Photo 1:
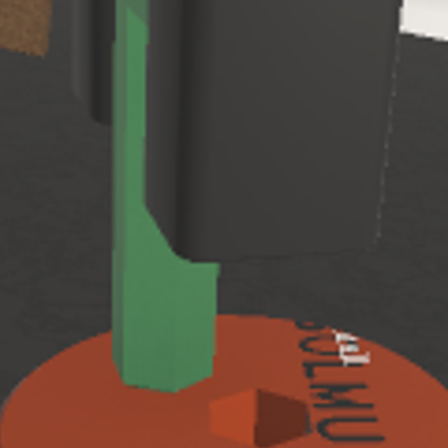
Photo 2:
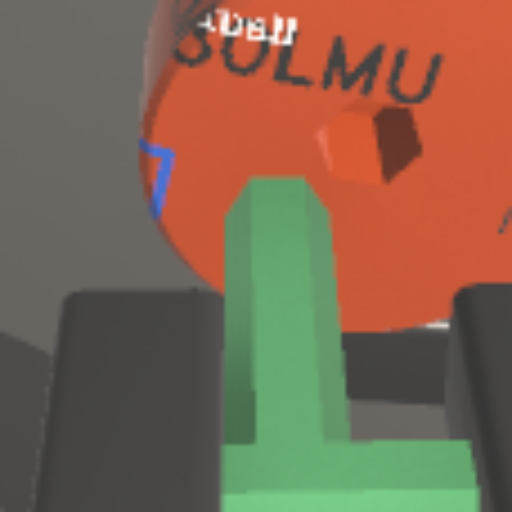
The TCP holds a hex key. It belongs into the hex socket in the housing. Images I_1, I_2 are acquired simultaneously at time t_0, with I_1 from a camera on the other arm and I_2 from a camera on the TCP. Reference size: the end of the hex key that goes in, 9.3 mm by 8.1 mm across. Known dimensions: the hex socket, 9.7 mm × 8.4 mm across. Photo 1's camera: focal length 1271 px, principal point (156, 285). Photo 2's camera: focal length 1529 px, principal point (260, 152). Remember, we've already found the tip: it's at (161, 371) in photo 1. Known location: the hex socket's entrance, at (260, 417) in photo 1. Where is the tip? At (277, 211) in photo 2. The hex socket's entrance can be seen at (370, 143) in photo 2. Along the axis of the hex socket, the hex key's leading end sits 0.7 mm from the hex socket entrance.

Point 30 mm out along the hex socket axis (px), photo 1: (274, 75)
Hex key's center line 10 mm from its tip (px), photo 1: (164, 269)
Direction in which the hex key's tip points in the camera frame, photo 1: [-0.02, 0.91, 0.42]
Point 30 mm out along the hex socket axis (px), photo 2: (407, 382)
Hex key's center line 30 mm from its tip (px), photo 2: (287, 451)
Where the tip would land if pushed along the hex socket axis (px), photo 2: (276, 206)
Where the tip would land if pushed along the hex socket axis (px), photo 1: (161, 379)

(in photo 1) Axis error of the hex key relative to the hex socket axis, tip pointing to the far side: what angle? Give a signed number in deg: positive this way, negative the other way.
-1

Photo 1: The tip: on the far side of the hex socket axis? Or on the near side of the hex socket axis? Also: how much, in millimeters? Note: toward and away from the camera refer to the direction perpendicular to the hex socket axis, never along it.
Far side, 6 mm

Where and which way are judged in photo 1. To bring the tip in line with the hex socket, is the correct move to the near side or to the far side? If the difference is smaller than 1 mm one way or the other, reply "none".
Near side

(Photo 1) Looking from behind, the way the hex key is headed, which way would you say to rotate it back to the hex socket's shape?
Clockwise.

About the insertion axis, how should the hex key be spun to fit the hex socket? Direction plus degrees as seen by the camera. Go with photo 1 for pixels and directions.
CW 13°

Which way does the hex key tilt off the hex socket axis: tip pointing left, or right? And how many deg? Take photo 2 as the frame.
Right, 1 deg
